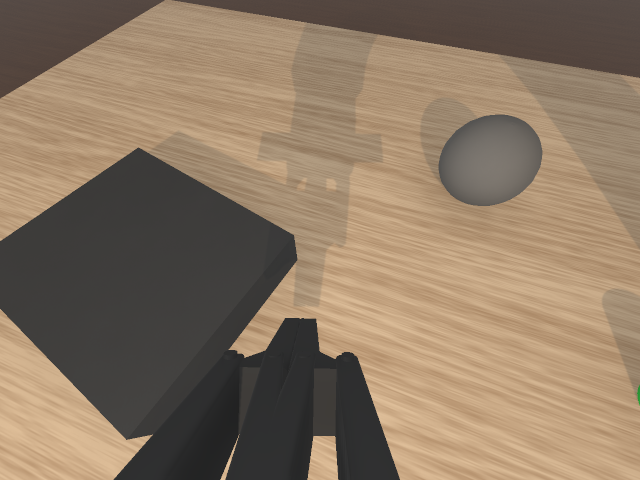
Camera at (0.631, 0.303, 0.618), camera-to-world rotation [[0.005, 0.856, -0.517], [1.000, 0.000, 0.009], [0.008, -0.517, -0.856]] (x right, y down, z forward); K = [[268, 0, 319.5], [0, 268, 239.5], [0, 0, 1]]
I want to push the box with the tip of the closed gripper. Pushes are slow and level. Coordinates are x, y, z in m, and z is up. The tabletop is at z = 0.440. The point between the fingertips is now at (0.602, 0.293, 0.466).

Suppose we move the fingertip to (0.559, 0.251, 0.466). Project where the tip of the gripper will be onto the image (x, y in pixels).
(234, 266)

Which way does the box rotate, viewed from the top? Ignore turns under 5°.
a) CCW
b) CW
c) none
a
